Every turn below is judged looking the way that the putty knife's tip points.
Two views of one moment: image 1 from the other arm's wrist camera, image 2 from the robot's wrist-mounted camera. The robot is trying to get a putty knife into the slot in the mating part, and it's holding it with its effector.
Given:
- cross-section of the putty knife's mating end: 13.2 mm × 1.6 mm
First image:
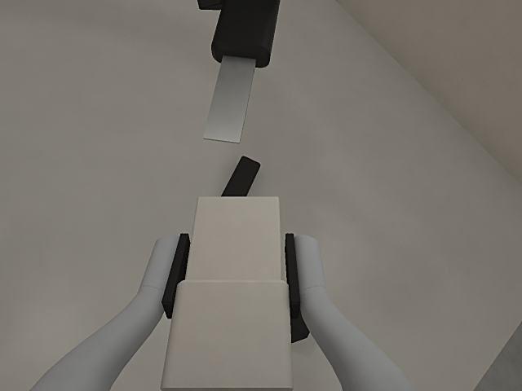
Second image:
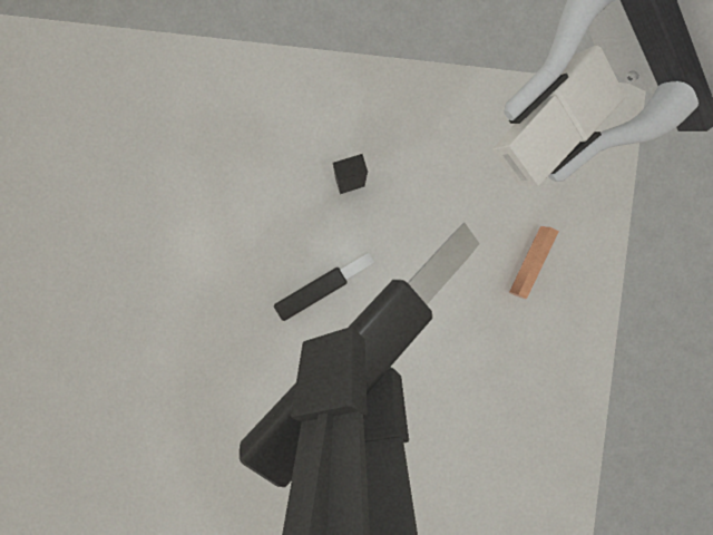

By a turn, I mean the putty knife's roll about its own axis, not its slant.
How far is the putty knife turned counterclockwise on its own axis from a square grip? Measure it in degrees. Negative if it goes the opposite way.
21.8

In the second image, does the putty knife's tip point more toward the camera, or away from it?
Away

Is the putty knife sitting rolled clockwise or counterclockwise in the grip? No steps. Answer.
Counterclockwise
